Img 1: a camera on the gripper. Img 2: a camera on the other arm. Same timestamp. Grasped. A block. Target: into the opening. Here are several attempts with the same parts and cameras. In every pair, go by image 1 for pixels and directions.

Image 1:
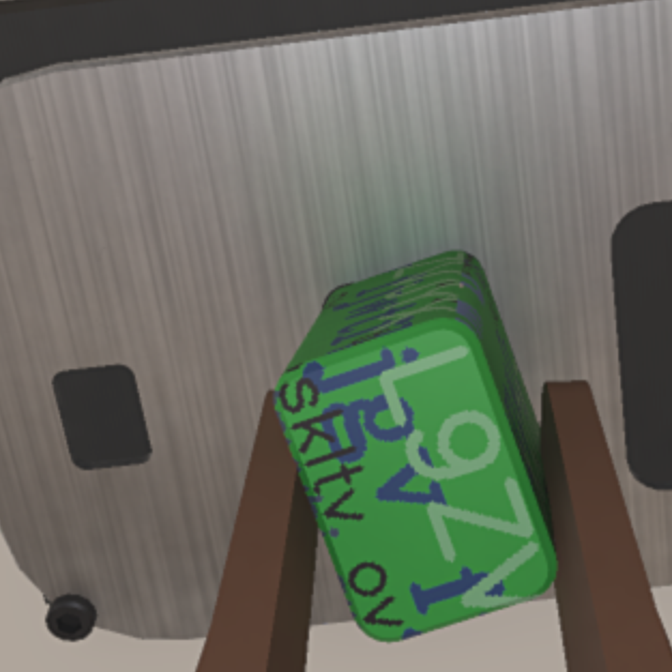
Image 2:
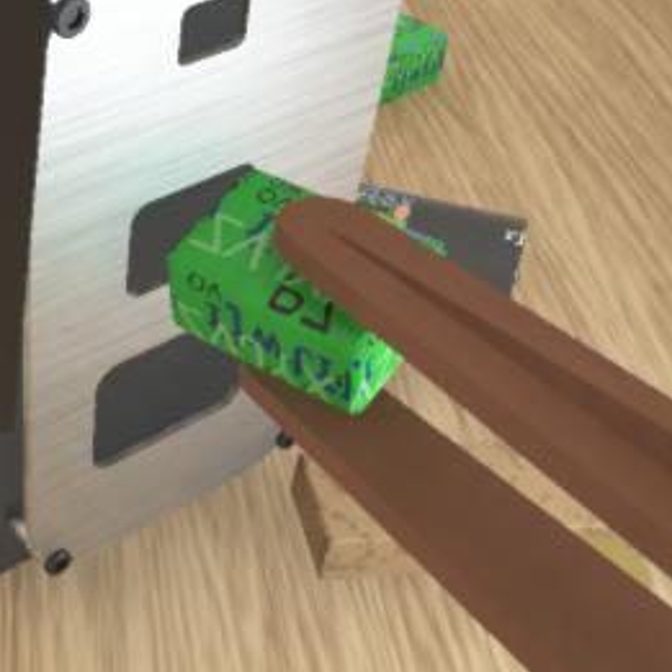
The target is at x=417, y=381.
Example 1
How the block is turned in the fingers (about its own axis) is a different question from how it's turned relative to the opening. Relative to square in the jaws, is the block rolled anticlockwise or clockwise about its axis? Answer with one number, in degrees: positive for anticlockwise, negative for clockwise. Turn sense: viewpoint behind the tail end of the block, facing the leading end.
+18
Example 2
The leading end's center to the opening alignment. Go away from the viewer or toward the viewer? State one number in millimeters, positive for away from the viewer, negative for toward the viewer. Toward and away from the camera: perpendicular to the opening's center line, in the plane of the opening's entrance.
+2
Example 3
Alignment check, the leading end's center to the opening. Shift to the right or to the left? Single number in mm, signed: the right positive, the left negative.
-2
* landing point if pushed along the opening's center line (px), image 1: x=434, y=361
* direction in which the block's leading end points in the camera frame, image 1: [0.05, -0.12, 0.99]

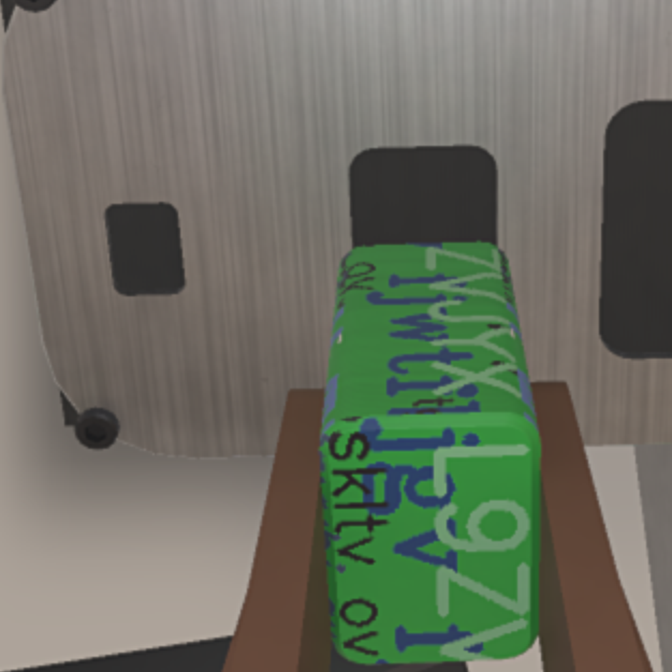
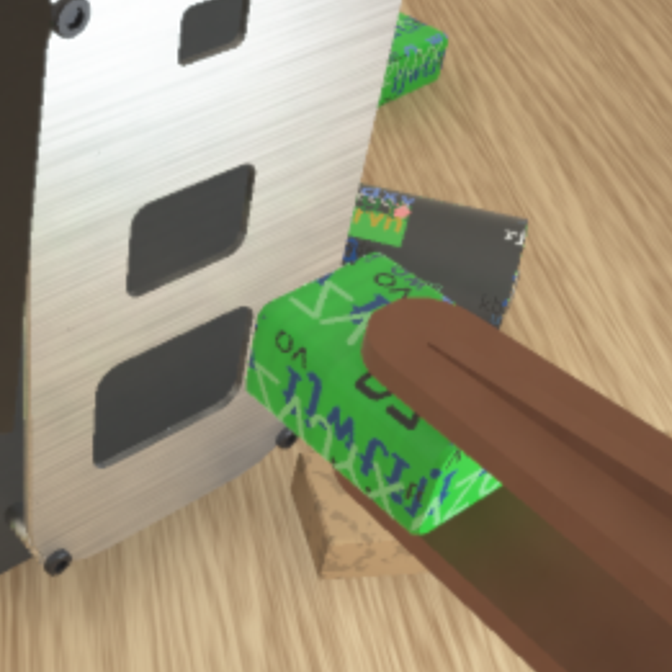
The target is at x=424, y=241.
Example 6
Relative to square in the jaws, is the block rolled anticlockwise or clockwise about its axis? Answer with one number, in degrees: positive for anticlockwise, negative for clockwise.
0
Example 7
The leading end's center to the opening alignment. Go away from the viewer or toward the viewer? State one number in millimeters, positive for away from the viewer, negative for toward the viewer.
0
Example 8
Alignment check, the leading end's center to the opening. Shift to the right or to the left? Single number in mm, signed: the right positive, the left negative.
0
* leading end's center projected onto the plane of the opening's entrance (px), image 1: x=422, y=240
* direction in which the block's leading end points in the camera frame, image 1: [-0.02, -0.38, 0.93]

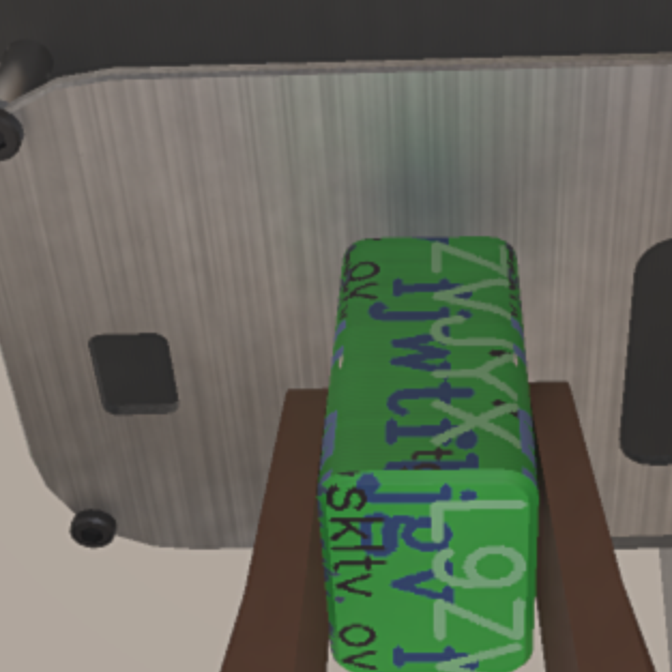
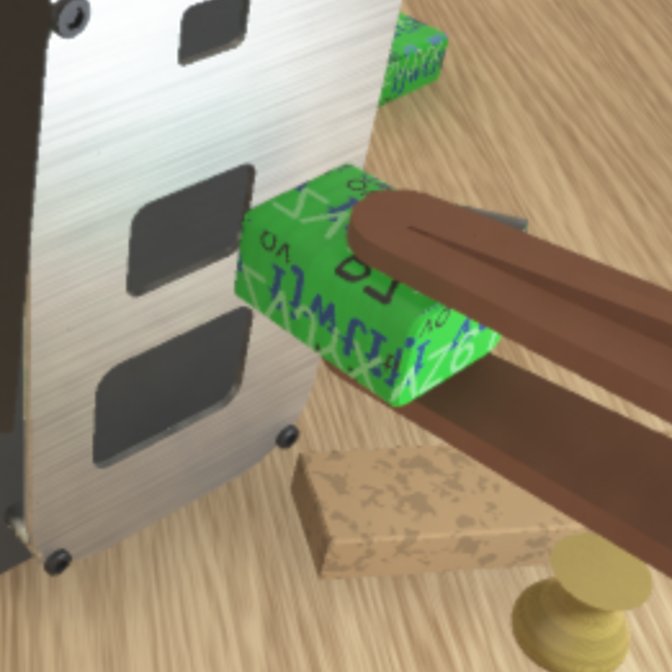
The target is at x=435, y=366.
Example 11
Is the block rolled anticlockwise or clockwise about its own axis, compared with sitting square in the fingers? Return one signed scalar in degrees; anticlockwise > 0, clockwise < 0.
0
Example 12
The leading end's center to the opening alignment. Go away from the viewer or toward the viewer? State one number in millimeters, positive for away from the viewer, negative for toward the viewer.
+12
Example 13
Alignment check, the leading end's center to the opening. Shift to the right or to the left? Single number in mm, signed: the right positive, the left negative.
0
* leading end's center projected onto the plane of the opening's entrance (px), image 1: x=429, y=277
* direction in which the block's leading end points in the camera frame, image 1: [0.00, -0.53, 0.85]

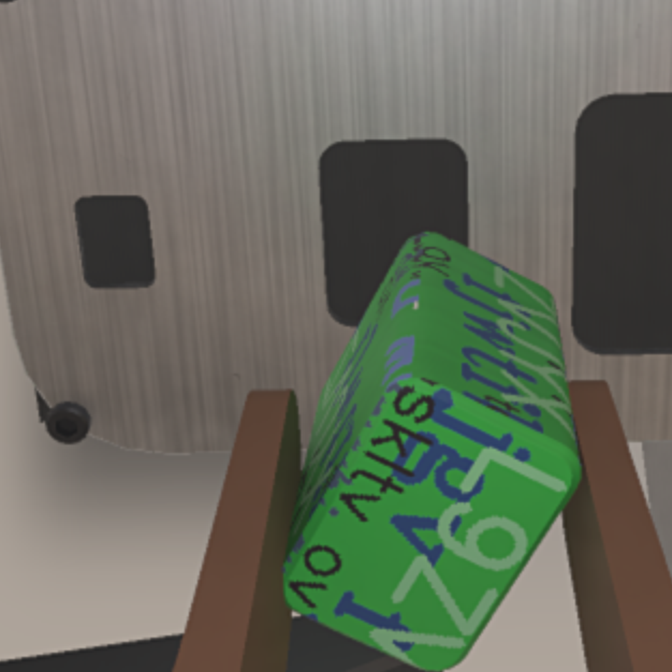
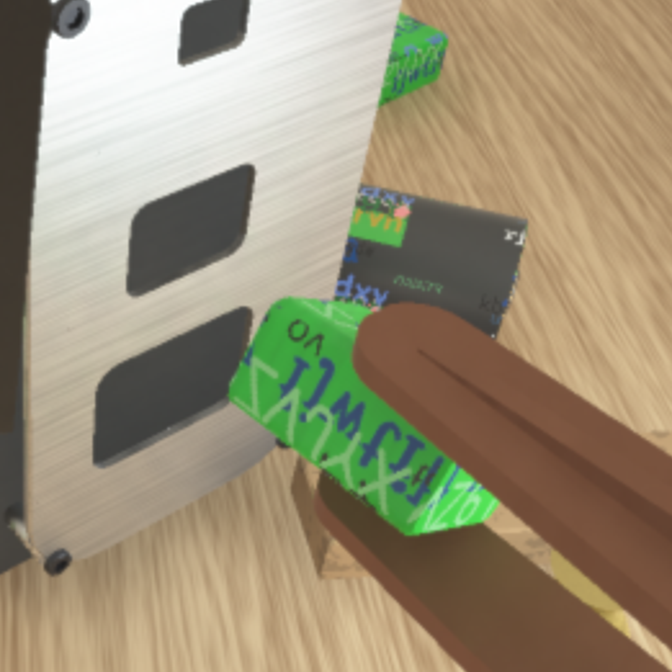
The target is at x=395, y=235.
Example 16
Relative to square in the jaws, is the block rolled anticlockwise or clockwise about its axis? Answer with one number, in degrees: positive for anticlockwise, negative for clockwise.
-29
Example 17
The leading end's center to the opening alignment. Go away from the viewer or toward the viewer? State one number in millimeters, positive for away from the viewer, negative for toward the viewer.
-2
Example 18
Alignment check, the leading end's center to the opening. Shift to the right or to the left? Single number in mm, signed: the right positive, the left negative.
-4
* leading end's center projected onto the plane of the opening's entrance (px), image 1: x=433, y=248
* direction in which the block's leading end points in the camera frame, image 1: [0.03, -0.32, 0.95]

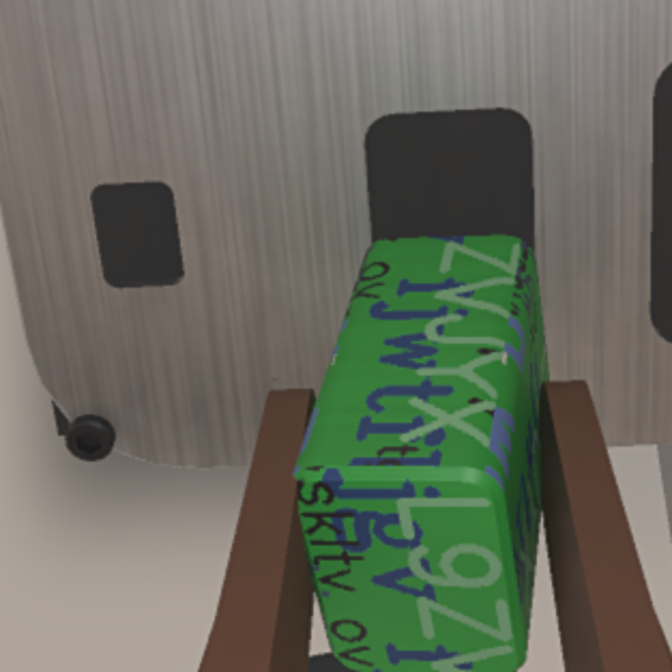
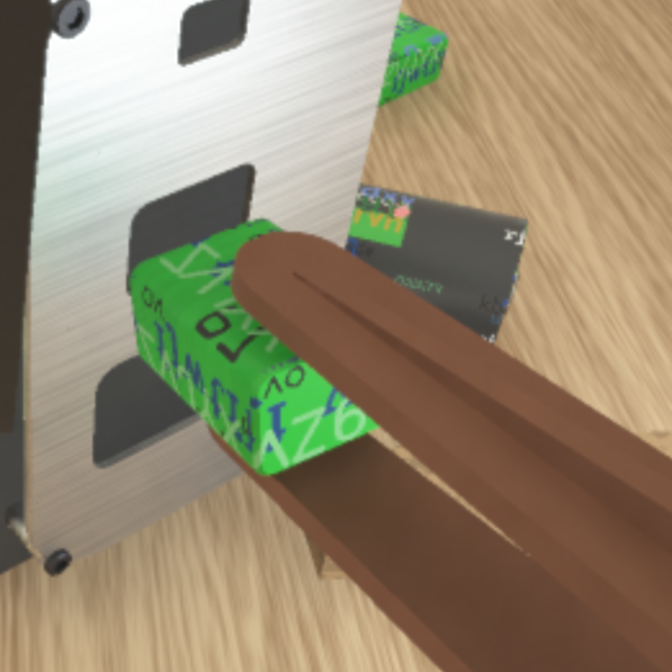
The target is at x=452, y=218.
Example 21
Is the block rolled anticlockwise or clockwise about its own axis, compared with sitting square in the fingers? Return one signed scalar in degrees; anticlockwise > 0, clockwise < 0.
+7
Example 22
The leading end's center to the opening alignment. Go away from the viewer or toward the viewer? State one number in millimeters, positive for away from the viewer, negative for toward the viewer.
-7
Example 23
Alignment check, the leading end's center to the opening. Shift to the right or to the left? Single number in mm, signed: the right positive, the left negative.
0
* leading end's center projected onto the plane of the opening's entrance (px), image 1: x=457, y=279
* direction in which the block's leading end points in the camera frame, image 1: [0.14, -0.53, 0.84]

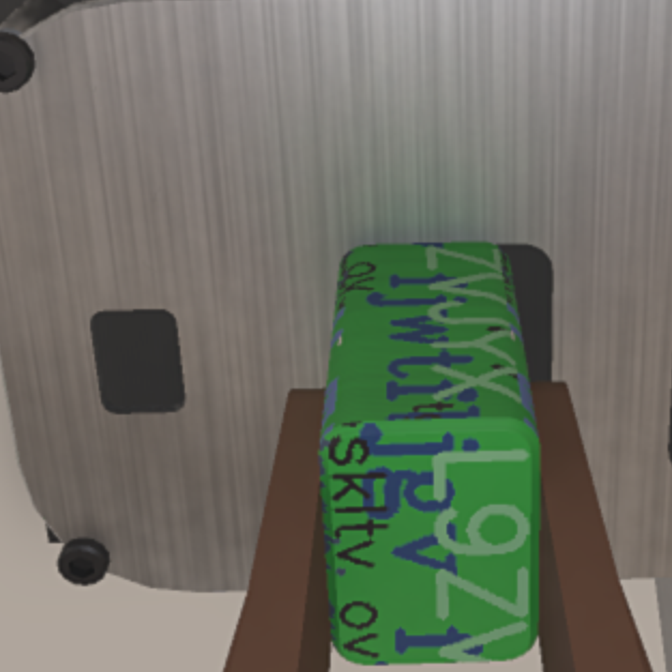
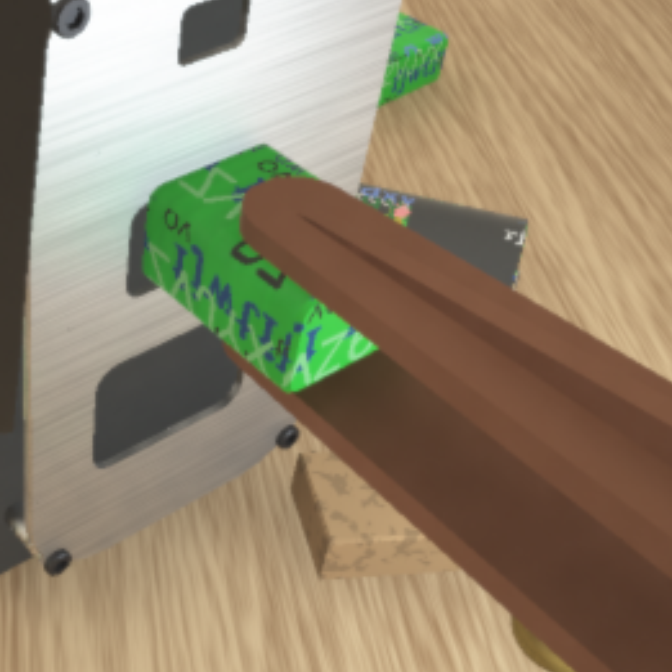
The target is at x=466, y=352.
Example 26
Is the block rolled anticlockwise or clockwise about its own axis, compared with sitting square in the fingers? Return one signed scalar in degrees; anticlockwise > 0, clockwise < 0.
0
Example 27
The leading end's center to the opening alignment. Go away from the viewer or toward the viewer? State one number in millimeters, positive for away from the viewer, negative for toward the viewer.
+1
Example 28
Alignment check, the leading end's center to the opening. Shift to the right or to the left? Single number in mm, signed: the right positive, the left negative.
+4
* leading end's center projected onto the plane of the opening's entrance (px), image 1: x=426, y=341
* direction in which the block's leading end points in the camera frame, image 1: [-0.02, -0.39, 0.92]
